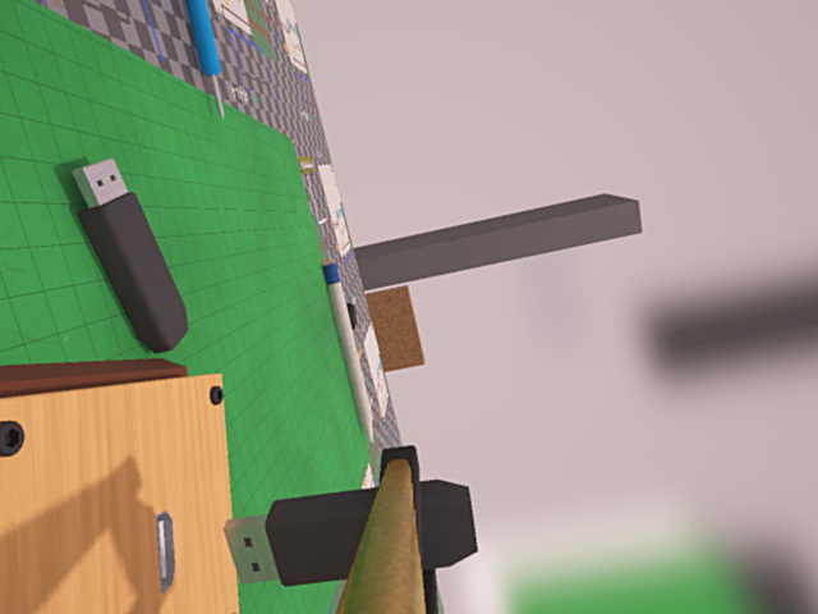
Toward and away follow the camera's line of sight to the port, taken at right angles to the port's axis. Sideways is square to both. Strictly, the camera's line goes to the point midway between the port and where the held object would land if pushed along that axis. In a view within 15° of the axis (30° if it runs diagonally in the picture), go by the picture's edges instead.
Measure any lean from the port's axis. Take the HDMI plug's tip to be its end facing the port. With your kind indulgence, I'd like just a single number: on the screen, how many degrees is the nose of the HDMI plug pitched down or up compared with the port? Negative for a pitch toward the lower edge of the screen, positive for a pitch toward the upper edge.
-3°

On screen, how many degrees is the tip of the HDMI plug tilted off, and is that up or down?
3°, down

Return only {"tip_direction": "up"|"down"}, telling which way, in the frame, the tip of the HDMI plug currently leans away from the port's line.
{"tip_direction": "down"}

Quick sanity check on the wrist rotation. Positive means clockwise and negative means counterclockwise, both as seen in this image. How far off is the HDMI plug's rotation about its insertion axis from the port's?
-23°

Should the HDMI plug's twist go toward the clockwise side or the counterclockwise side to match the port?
clockwise

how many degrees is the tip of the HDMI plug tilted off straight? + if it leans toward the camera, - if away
+2°

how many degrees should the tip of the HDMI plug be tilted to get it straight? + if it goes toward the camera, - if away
-2°

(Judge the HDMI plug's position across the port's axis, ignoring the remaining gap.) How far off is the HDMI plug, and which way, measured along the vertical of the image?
1 mm toward the bottom

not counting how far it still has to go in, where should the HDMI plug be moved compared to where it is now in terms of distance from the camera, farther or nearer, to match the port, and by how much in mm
nearer, 1 mm

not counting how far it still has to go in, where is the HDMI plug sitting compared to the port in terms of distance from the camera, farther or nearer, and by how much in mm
farther, 1 mm

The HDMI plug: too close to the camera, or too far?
Too far
